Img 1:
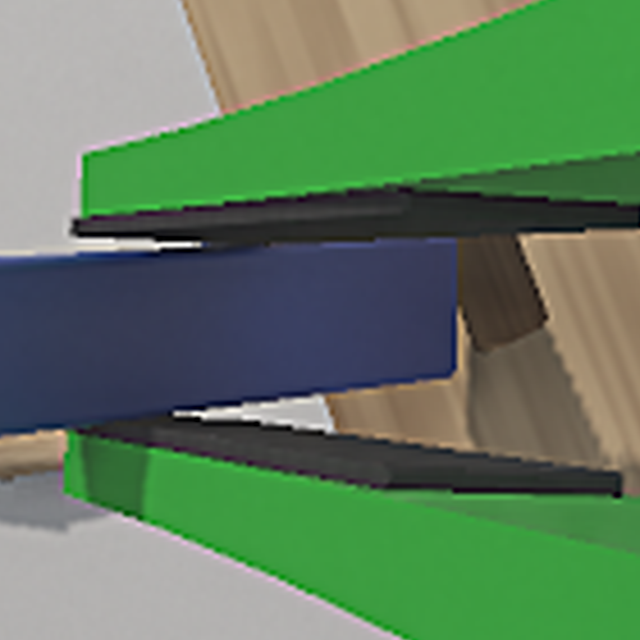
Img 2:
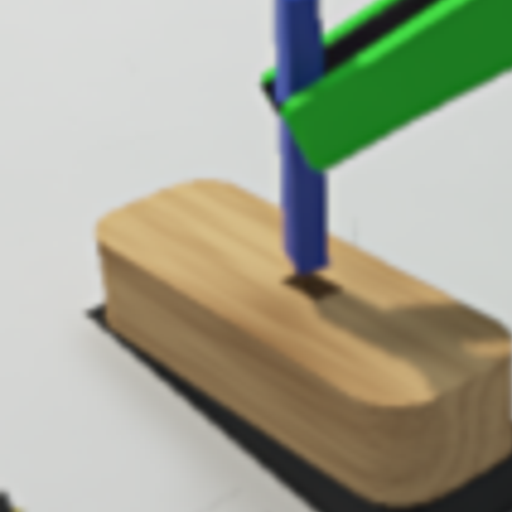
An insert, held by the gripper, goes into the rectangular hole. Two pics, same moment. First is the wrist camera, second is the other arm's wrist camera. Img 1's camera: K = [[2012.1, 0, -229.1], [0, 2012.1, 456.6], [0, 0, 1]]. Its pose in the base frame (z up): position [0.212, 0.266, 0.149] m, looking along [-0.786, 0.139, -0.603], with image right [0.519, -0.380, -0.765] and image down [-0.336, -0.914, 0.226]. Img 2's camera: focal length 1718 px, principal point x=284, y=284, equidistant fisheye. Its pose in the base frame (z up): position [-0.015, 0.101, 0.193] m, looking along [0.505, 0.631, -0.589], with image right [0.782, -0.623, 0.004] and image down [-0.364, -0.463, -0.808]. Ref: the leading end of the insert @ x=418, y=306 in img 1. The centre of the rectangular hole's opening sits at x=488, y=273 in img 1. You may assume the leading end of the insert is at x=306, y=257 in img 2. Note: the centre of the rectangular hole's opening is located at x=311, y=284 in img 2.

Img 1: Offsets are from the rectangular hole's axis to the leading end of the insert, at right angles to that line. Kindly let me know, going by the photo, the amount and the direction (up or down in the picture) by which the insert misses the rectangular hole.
Down, 1.8 mm
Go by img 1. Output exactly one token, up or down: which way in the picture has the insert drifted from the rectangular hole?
down
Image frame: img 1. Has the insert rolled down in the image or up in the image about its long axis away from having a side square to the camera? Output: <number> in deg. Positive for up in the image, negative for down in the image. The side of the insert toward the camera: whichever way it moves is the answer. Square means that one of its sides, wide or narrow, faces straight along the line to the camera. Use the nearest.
-6
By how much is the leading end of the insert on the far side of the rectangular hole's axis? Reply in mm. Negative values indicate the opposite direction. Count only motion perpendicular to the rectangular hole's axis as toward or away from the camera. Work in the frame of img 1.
1.1
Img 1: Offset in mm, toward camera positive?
-1.1 mm
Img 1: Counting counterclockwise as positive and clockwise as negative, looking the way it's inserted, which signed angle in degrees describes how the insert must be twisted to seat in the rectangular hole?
25°
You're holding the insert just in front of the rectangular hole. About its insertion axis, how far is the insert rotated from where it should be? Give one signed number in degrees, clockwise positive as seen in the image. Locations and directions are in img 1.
+25°
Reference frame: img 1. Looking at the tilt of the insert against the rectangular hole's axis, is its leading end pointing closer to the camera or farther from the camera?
farther
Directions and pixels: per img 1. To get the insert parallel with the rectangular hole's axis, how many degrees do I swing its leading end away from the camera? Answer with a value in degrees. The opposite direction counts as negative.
-3
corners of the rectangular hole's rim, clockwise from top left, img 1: x=427, y=226, x=498, y=187, x=552, y=323, x=477, y=358
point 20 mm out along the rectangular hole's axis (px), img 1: x=296, y=289
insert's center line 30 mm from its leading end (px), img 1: x=117, y=334
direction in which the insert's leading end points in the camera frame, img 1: [0.78, -0.10, 0.61]
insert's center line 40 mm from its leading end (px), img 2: x=297, y=27
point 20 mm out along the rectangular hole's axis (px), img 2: x=302, y=176
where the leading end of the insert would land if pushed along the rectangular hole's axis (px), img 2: x=309, y=290
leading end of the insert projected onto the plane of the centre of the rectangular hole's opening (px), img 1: x=475, y=301
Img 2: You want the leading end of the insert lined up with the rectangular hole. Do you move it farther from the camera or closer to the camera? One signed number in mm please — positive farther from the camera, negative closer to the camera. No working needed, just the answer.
2.1
